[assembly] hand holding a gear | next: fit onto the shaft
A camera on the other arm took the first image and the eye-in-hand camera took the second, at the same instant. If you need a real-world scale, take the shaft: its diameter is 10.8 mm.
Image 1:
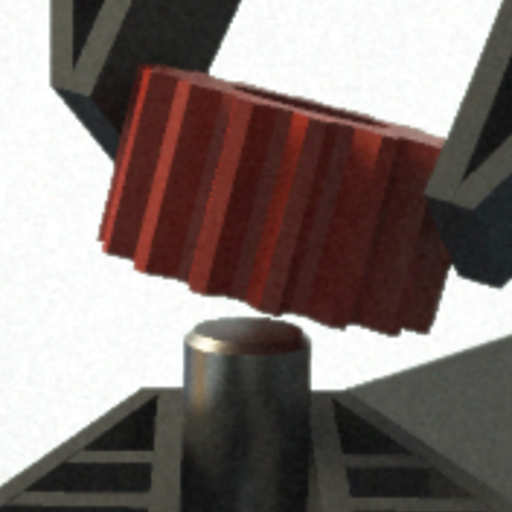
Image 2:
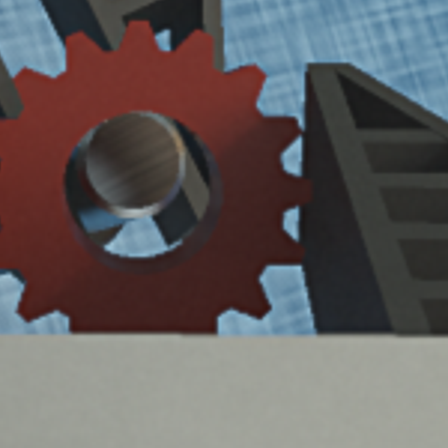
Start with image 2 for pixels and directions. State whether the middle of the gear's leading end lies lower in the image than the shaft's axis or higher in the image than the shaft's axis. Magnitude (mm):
2.4 mm lower
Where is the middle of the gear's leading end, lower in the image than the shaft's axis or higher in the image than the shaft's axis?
lower
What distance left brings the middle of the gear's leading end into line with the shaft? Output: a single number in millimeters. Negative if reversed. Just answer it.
-0.4
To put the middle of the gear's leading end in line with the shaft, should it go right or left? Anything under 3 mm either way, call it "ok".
ok
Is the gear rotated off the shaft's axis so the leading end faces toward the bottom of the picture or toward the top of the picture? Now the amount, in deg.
8 deg up
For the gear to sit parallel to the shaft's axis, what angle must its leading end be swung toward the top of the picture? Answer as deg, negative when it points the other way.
-8
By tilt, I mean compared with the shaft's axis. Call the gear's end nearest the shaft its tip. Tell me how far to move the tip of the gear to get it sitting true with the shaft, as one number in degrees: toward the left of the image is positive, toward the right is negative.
11°
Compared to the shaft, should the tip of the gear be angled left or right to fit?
Left.
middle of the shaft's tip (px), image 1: (248, 329)
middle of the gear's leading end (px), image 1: (264, 282)
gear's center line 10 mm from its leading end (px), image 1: (295, 166)
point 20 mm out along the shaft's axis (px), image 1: (253, 87)
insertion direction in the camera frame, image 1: [-0.01, 0.97, 0.25]
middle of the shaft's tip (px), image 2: (132, 161)
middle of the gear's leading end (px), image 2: (137, 183)
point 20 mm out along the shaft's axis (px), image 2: (183, 138)
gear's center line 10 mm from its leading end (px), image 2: (140, 189)
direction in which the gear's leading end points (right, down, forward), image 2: [0.02, 0.06, 1.00]
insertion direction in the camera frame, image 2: [-0.17, 0.20, 0.96]
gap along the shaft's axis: 3.6 mm
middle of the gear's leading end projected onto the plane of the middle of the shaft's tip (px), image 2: (129, 186)
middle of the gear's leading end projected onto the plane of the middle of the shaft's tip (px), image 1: (264, 323)
